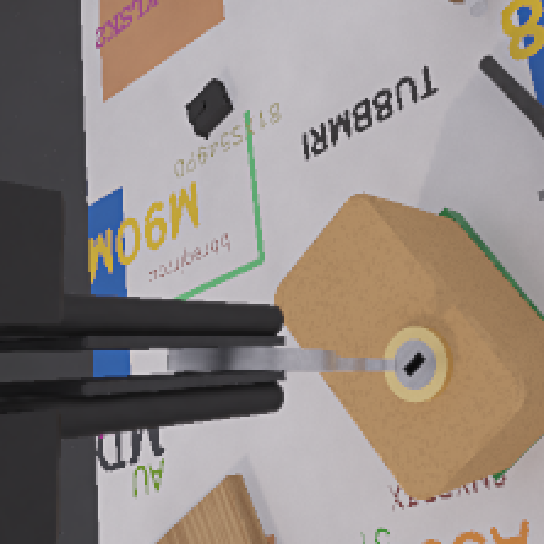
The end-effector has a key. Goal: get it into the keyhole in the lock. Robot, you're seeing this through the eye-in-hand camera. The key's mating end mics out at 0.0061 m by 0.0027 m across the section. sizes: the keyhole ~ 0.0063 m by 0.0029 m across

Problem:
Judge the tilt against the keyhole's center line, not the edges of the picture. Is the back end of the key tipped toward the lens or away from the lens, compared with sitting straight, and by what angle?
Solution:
Away from the lens, 2°

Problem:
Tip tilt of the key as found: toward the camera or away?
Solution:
As found, the tip is tilted 2° toward the camera.

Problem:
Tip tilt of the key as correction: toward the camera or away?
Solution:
As correction, the tip should be tilted 2° away from the camera.

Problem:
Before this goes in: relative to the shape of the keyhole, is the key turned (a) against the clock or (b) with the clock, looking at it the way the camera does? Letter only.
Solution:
b

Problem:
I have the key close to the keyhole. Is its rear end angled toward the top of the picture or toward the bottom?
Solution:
Top

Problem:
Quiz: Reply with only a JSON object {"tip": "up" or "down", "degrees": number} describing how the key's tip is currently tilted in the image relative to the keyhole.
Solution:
{"tip": "down", "degrees": 3}

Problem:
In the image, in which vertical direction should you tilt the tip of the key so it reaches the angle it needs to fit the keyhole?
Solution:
Up
